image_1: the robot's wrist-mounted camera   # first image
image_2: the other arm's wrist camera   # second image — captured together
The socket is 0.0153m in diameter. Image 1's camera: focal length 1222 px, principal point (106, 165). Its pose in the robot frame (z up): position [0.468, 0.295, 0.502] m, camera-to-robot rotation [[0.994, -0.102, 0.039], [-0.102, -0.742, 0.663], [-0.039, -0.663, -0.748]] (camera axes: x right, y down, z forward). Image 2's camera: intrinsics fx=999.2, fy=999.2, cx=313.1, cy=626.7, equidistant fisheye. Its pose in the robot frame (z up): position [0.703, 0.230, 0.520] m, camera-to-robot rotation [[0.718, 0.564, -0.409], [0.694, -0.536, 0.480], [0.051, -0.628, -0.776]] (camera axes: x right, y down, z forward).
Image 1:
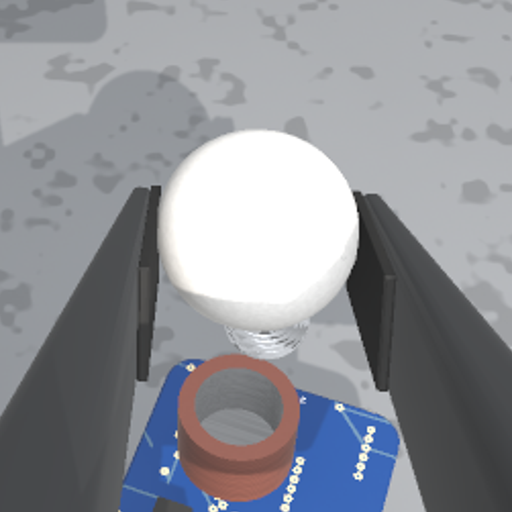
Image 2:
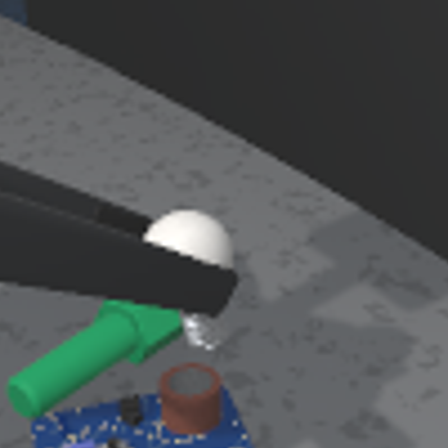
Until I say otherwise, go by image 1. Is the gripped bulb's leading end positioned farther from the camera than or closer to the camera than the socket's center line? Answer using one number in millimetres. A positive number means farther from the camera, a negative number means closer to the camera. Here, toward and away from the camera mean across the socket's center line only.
5.2
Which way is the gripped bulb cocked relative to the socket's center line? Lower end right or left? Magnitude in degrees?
Right, 5 deg
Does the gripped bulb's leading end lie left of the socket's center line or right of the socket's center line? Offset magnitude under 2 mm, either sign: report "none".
Right
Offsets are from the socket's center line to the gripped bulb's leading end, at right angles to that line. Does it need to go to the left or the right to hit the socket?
left
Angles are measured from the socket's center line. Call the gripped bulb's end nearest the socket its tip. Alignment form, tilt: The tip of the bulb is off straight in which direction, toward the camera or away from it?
The tip is off straight by 10° away from the camera.
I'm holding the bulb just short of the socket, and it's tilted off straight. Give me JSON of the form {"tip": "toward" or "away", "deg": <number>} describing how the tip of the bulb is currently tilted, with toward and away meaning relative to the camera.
{"tip": "away", "deg": 10}
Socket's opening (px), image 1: (238, 405)
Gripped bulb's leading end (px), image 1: (266, 323)
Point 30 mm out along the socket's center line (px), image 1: (247, 305)
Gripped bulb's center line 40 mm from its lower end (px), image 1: (253, 198)
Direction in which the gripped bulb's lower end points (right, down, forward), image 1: [0.16, 0.53, 0.83]
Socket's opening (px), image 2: (190, 381)
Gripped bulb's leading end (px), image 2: (207, 337)
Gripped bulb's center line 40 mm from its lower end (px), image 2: (180, 232)
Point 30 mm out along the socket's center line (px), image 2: (187, 307)
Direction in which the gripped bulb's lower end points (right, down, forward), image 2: [0.14, 0.62, 0.77]
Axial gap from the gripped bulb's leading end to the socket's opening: 18.3 mm
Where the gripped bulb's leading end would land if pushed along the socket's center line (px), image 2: (208, 382)
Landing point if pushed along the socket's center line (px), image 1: (260, 382)
